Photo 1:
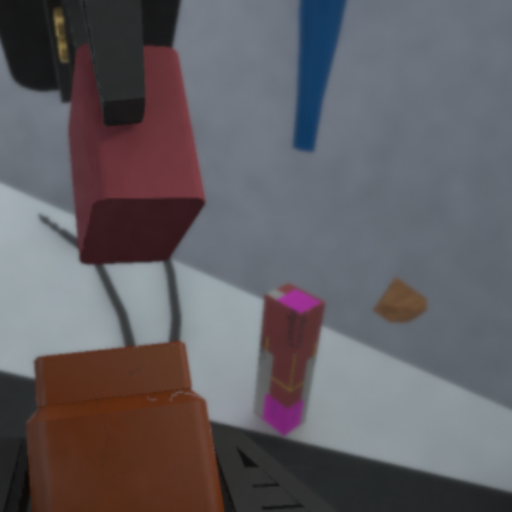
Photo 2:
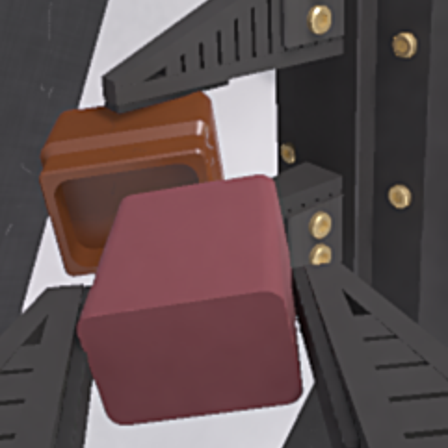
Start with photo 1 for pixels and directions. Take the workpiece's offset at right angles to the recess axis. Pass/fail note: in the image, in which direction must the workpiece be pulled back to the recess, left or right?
Left
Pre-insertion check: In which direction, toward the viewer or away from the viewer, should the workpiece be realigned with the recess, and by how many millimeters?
Away from the viewer, 11.7 mm
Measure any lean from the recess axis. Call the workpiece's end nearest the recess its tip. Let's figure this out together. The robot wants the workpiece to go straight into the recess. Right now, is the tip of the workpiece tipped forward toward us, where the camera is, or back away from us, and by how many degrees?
Forward toward us, 3.9 degrees.
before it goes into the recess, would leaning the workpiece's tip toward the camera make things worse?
yes
